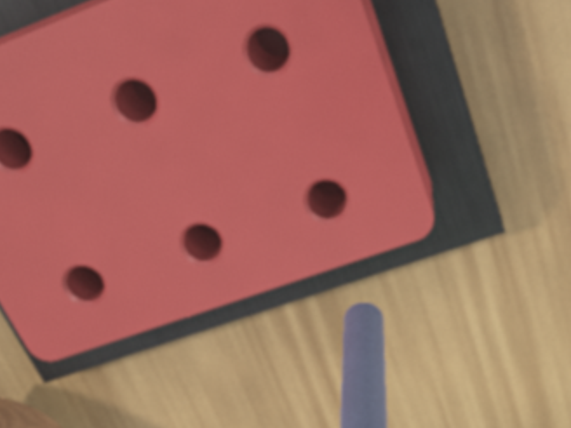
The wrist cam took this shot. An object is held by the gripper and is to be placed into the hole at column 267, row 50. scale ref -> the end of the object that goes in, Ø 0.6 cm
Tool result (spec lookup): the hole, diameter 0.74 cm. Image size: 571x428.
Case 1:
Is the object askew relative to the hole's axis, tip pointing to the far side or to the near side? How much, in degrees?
1.2° to the near side
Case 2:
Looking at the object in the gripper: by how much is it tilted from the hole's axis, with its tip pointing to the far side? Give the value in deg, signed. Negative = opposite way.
-1.2
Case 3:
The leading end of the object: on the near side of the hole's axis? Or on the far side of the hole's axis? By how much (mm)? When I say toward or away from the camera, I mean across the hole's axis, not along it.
23.7 mm to the far side
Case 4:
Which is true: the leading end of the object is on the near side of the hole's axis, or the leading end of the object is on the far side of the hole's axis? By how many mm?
23.7 mm to the far side
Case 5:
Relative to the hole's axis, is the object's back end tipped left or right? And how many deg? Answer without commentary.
2.2° right
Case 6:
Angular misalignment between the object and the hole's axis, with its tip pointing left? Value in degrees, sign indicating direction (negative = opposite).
2.2
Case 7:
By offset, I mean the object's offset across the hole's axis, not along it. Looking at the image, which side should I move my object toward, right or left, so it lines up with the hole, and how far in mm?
Left, 24.5 mm
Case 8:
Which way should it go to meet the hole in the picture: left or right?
Left
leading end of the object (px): [363, 320]
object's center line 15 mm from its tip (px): [363, 370]
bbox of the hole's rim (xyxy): [246, 27, 289, 73]
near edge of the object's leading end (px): [368, 302]
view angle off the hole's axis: 13.5°
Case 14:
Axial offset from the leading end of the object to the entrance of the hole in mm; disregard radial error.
Can't tell exactly when looking along the axis: about 27 to 47 mm. A look from the side would help.
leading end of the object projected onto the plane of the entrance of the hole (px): [371, 216]
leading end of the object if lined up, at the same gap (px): [231, 121]
